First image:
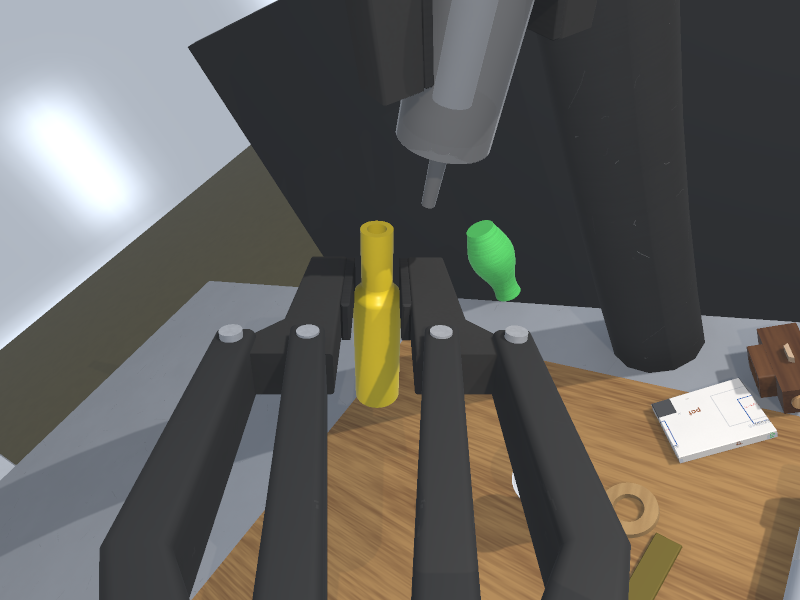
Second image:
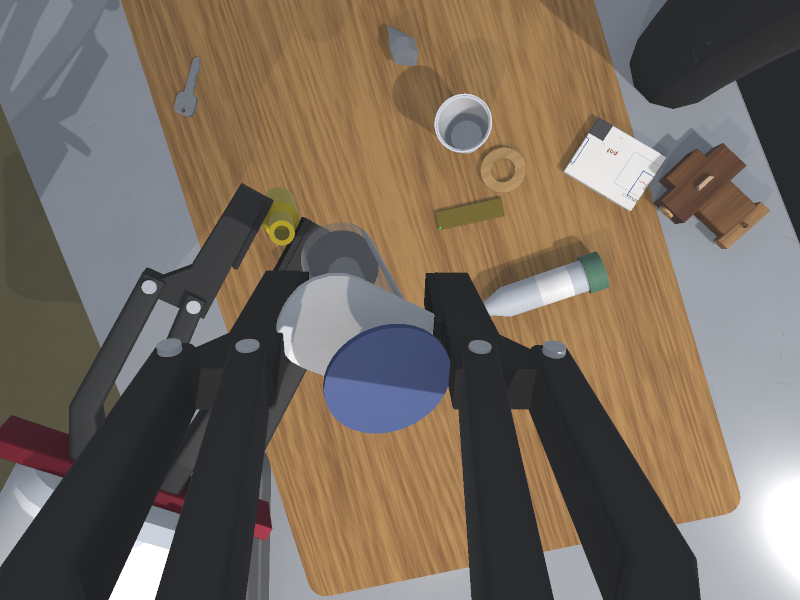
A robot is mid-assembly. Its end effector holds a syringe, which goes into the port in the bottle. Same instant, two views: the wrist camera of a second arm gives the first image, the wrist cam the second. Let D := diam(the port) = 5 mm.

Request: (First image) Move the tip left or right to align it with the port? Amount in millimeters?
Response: 12.7 mm left
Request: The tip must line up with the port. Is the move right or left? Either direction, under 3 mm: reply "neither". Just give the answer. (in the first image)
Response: Left
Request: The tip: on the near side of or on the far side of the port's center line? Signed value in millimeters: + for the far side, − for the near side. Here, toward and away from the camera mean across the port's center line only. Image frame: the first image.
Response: 8.1
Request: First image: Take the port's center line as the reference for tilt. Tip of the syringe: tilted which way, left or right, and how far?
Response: 8° to the left
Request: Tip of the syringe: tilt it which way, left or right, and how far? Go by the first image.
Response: 8° to the right
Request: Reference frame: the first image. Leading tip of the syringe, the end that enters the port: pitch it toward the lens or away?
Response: Toward the lens
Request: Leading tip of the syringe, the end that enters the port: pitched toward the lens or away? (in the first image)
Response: Away
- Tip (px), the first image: (428, 204)
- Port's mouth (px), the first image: (376, 228)
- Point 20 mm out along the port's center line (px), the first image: (376, 151)
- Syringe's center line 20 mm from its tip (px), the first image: (444, 132)
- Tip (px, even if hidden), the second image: (329, 234)
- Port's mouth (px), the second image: (282, 233)
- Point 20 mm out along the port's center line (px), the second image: (283, 248)
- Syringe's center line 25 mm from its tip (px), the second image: (342, 267)
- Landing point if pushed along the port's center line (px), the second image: (328, 232)
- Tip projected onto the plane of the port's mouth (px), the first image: (427, 214)
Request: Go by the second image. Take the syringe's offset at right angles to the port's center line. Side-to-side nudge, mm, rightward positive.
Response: -15.1 mm
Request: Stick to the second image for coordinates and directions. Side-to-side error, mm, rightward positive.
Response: 15.1 mm
